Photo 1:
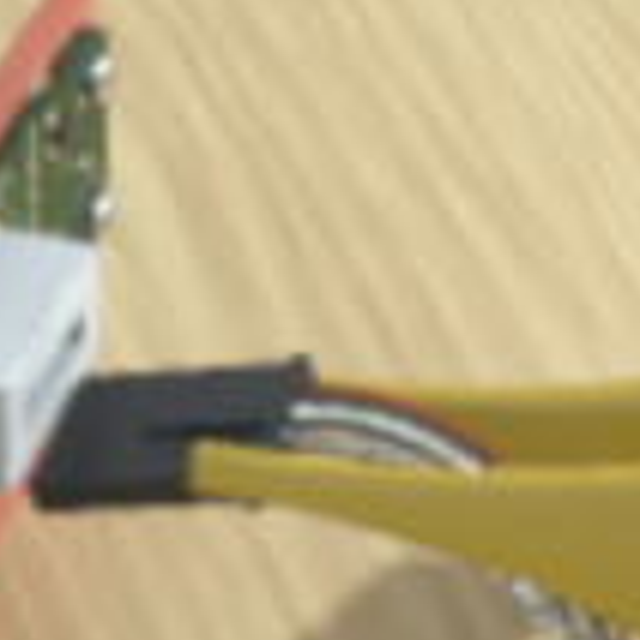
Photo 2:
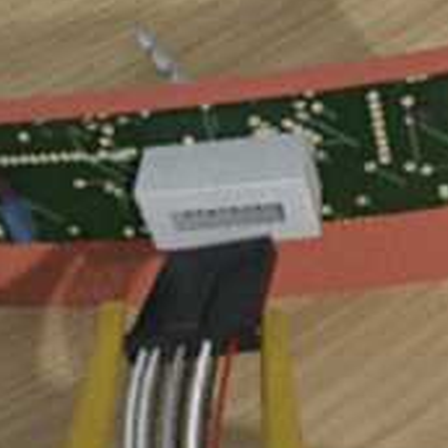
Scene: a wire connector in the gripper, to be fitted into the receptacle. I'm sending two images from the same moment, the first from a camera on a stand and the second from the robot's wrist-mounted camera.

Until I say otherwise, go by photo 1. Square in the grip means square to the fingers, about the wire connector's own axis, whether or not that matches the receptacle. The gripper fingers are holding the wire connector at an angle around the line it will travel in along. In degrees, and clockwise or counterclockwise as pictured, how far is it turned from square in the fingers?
19 degrees, counterclockwise
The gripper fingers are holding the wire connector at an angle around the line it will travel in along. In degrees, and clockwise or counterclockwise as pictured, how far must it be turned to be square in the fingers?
19 degrees, clockwise
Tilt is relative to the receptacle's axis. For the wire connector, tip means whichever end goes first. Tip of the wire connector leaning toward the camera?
No
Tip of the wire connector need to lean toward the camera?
Yes
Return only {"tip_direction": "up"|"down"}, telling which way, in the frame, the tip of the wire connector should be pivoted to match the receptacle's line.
{"tip_direction": "up"}
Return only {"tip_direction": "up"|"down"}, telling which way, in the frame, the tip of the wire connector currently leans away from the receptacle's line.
{"tip_direction": "down"}
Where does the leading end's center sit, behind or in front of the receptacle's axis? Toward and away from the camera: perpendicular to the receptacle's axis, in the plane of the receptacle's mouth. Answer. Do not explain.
Behind
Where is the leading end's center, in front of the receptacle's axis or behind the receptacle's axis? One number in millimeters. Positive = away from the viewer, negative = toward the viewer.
2.4
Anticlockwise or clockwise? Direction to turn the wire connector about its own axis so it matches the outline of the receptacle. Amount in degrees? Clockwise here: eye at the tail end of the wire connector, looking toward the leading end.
Clockwise, 7°
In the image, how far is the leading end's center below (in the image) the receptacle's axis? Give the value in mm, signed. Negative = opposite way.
7.6
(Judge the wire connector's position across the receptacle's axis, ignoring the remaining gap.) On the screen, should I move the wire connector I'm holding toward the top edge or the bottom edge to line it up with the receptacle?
top
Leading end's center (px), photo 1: [57, 444]
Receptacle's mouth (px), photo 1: [54, 371]
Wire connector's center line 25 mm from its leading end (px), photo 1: [269, 431]
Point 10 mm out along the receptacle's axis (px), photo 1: [142, 388]
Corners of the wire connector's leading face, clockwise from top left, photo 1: [79, 372], [92, 404], [34, 517], [21, 484]
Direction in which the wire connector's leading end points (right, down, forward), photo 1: [-0.86, -0.01, 0.51]
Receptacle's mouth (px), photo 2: [227, 217]
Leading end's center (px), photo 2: [222, 254]
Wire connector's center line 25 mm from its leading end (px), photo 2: [191, 338]
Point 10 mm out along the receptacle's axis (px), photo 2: [221, 262]
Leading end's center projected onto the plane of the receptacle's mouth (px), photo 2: [222, 248]
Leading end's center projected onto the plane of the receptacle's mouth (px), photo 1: [45, 442]
